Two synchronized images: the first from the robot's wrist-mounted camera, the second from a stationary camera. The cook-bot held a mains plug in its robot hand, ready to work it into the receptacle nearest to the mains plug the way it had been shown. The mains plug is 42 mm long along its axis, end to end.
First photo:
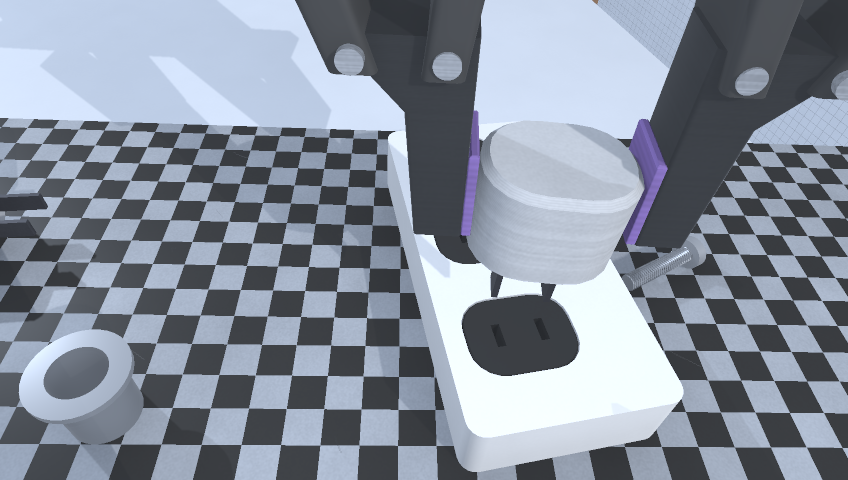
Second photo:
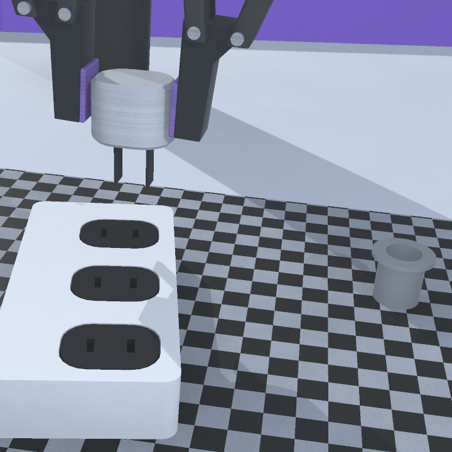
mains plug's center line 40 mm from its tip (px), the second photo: x=134, y=82
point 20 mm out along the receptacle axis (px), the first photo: x=534, y=287
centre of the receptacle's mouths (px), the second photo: x=119, y=233
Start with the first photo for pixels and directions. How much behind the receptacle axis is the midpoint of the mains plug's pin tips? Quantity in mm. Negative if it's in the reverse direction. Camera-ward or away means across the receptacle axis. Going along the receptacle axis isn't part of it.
-4.0
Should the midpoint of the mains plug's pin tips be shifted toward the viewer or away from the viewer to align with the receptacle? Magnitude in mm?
away, 4.0 mm
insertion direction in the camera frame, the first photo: [-0.05, 0.68, 0.74]
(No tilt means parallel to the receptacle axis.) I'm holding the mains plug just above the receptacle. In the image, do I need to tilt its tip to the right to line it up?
Yes
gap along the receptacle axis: 21.9 mm
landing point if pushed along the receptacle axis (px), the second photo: x=132, y=231
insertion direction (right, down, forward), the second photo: [-0.08, 0.90, 0.44]
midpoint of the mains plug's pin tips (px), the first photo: x=518, y=290
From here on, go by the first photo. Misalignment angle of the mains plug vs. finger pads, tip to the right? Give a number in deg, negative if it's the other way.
-3
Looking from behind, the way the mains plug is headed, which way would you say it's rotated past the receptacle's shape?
Clockwise.
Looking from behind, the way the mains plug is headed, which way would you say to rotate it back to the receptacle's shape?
Counterclockwise.
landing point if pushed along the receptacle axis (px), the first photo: x=504, y=339
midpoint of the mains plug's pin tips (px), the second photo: x=133, y=181
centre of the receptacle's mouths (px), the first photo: x=520, y=332
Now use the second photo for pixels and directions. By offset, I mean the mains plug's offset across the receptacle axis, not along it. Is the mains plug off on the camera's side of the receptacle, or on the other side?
the other side
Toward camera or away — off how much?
1.5 mm away from the camera.
